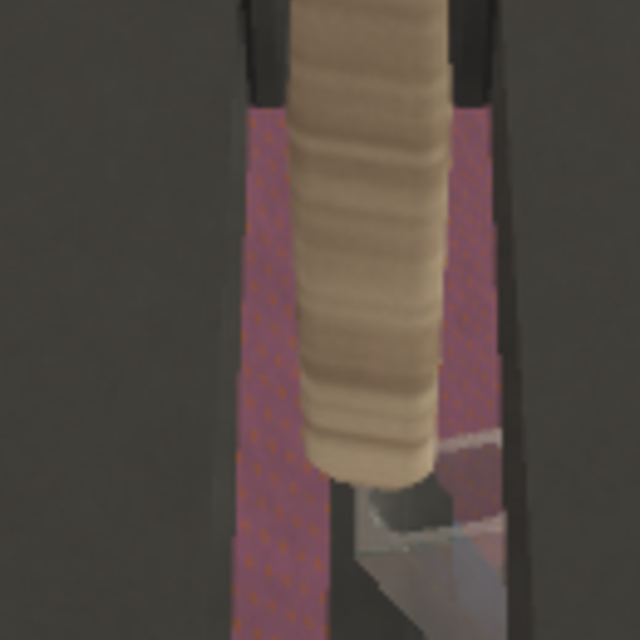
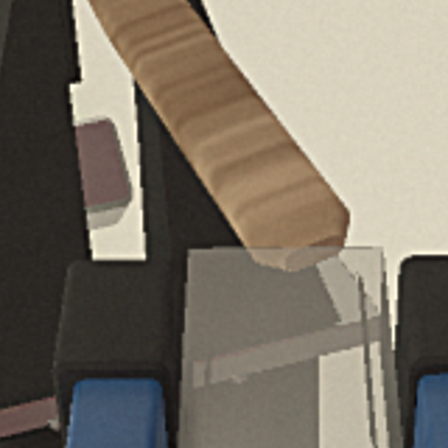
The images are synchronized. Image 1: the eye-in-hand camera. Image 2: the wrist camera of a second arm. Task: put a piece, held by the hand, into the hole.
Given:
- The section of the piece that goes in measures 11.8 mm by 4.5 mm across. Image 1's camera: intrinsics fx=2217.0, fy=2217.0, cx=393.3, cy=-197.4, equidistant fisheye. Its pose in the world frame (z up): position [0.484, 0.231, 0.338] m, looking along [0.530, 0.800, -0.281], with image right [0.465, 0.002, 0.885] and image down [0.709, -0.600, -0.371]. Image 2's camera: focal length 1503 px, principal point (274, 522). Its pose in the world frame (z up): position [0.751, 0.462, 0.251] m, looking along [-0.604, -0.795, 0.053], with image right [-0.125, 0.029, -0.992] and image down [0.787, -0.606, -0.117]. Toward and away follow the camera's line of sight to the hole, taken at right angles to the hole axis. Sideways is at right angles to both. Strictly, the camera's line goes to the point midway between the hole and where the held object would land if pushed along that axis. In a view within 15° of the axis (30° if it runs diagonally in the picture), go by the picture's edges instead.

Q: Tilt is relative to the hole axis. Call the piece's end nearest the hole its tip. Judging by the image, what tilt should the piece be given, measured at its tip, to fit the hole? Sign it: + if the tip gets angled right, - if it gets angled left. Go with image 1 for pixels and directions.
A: 17°

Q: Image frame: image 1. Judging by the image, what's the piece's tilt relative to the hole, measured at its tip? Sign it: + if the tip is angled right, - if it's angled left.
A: -17°

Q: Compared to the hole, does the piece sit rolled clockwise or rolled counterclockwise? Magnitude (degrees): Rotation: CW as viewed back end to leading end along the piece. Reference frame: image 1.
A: Clockwise, 10°

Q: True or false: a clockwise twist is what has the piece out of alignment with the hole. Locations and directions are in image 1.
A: True

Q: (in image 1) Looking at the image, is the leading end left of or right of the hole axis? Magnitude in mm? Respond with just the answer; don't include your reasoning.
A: Left, 4.8 mm
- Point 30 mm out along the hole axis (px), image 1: (330, 337)
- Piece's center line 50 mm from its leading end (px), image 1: (368, 161)
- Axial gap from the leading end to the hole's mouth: 12.3 mm
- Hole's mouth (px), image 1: (445, 488)

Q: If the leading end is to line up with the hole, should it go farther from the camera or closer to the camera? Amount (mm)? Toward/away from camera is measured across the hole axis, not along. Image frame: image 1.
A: Farther, 1.5 mm

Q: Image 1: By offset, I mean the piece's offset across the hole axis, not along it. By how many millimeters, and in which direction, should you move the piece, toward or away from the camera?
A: 1.5 mm away from the camera
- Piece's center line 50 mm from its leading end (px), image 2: (169, 50)
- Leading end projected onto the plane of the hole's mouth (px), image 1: (414, 529)
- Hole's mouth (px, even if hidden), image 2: (286, 293)
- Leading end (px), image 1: (368, 473)
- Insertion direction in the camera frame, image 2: [0.01, 0.71, -0.70]
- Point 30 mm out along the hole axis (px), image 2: (282, 134)
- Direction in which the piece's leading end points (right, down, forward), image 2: [0.36, 0.65, -0.67]

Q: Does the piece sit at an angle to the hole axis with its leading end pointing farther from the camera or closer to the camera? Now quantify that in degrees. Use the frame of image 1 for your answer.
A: Farther, 12°

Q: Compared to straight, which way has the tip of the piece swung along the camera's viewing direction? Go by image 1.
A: Away from the camera
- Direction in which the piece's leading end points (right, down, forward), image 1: [-0.01, 0.70, 0.71]
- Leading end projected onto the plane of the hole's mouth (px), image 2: (318, 323)
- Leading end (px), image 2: (314, 253)
